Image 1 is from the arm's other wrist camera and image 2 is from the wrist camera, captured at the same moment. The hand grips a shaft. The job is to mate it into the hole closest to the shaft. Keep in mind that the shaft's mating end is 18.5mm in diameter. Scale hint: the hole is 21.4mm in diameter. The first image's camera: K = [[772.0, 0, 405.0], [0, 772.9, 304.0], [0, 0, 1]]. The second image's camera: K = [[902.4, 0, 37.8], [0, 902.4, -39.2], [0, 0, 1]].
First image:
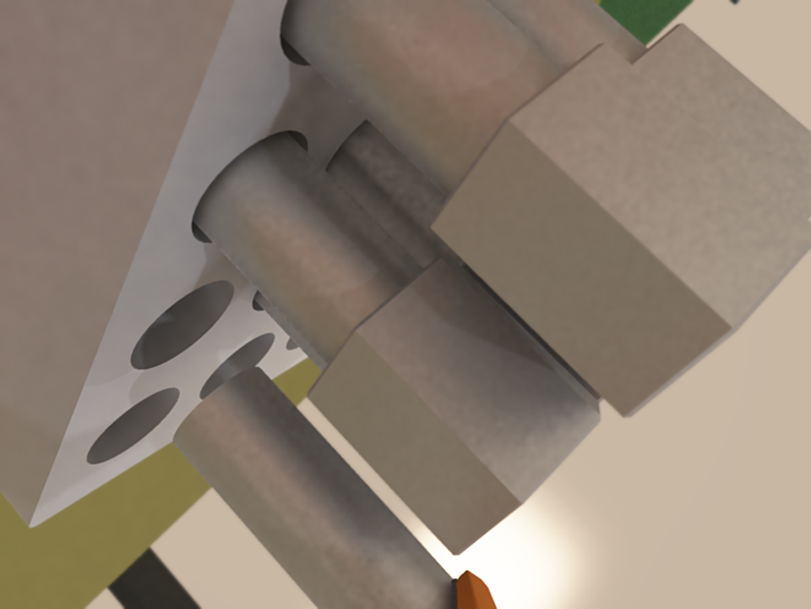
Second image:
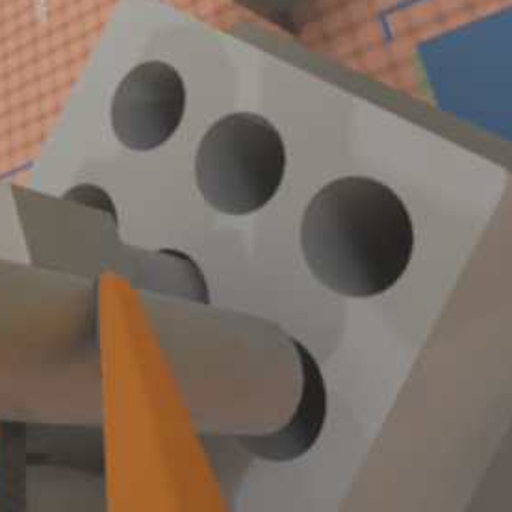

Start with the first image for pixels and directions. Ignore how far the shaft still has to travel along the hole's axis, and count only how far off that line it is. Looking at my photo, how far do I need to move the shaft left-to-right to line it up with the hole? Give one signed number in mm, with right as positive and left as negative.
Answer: +4.6 mm
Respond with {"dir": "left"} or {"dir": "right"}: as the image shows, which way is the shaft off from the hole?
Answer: {"dir": "left"}
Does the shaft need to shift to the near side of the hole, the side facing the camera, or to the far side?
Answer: near
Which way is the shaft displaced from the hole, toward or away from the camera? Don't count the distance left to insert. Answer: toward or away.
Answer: away
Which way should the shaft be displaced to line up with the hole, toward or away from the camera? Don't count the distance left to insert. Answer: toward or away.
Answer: toward
